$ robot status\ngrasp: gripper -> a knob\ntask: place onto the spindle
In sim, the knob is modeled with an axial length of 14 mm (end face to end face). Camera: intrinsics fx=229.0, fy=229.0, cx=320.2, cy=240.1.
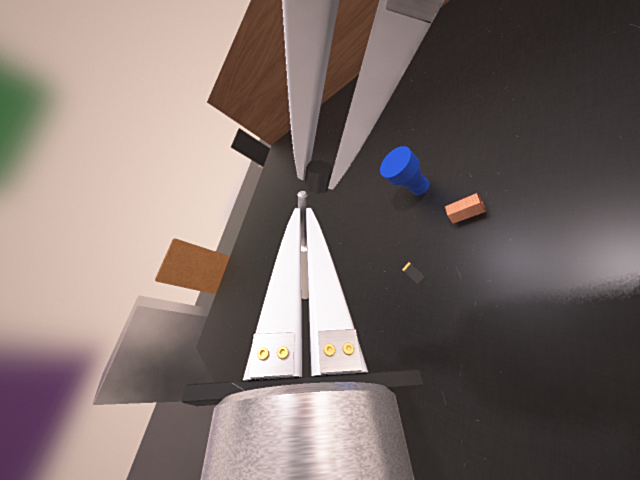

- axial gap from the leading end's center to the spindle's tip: 1 mm
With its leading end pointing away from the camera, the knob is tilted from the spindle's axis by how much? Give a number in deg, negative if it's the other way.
2
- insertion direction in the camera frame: [-0.04, 0.66, 0.75]
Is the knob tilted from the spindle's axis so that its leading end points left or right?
left
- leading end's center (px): [317, 185]
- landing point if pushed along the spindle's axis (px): [317, 187]
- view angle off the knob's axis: 53°
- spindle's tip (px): [302, 192]
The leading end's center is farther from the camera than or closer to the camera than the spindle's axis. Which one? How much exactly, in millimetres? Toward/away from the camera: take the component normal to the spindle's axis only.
farther, 6 mm
